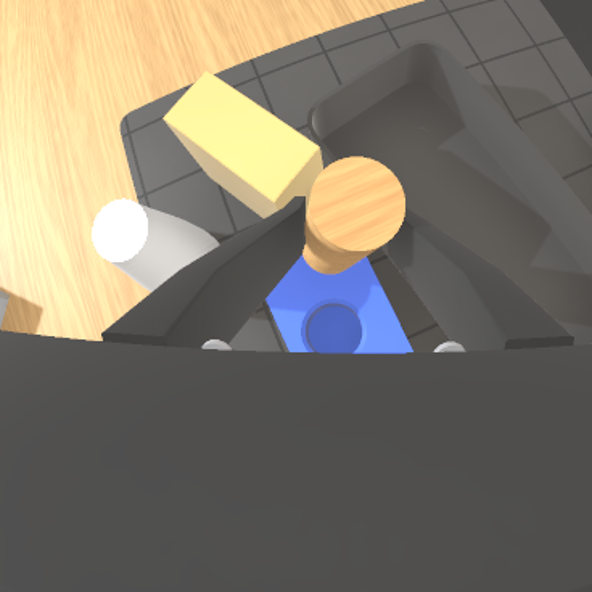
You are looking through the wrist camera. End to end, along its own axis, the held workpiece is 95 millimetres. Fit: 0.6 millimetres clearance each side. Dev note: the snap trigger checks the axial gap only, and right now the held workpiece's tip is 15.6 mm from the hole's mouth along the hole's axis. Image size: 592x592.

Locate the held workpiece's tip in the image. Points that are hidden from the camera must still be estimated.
(330, 245)
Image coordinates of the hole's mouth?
(333, 331)
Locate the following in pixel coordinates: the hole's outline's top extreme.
(333, 302)
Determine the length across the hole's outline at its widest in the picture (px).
58
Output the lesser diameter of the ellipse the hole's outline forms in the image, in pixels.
57
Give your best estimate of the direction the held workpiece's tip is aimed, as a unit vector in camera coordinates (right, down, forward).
[-0.14, 0.16, 0.98]
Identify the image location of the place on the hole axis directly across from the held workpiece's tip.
(332, 330)
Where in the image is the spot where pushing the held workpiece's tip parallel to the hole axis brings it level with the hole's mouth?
(331, 252)
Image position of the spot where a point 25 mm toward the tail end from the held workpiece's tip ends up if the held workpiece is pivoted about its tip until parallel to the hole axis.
(327, 233)
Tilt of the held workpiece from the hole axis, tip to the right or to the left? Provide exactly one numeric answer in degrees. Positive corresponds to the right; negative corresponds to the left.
-8
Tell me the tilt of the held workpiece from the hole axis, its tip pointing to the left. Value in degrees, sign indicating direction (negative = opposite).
8
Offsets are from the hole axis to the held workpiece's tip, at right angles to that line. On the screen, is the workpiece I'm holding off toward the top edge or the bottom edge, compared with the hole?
top
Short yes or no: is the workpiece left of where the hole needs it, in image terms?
Yes
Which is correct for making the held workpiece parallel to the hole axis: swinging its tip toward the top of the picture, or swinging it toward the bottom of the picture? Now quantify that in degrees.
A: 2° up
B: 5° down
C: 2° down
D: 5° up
B
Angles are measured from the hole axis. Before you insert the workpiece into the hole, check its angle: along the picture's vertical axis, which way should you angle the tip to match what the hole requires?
Down
